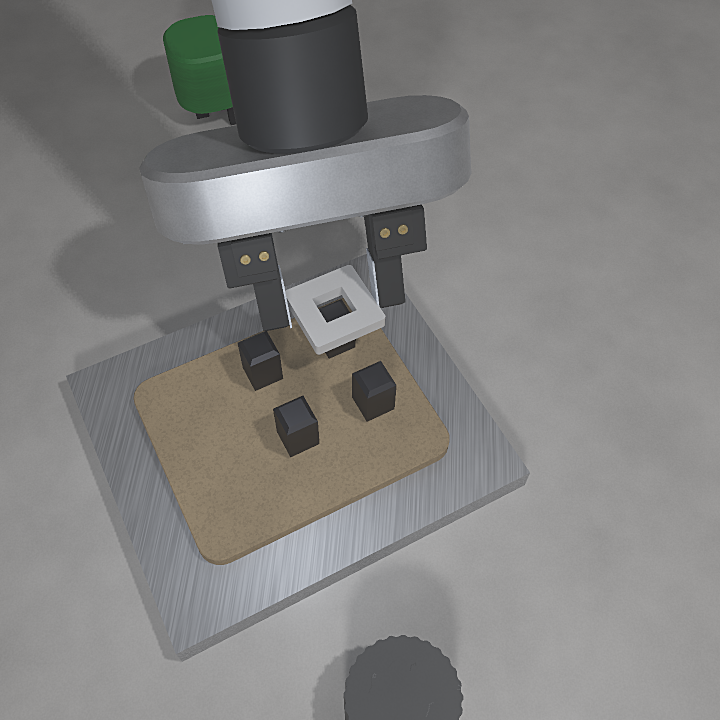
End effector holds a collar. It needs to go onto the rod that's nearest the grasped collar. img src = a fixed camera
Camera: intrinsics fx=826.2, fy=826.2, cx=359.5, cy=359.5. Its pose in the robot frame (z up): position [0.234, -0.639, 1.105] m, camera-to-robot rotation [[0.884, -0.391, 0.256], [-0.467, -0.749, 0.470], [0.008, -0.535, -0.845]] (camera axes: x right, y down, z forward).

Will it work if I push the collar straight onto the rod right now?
Yes. It's lined up and straight, so slide it straight on.

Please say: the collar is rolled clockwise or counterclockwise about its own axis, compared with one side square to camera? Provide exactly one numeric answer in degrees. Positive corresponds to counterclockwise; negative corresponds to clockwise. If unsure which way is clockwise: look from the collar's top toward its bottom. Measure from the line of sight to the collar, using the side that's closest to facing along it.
25.2

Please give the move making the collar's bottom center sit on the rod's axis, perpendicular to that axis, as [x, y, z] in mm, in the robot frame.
[0.0, 0.0, 0.0]

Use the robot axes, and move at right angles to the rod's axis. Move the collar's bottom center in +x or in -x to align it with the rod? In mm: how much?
0 mm

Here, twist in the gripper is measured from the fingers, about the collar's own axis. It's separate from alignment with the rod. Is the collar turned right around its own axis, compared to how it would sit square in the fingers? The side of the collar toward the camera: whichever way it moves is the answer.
Yes

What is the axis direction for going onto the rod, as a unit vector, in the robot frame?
[0.00, 0.00, -1.00]
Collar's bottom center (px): (334, 312)
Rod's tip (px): (334, 313)
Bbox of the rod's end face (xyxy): [319, 301, 350, 326]
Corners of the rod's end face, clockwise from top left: (319, 309), (339, 301), (350, 317), (329, 326)
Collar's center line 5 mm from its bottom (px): (334, 306)
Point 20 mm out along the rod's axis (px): (333, 287)

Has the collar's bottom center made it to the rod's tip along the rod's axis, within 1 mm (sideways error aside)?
Yes
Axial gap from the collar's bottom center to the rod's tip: 1 mm
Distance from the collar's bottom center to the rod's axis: 0 mm
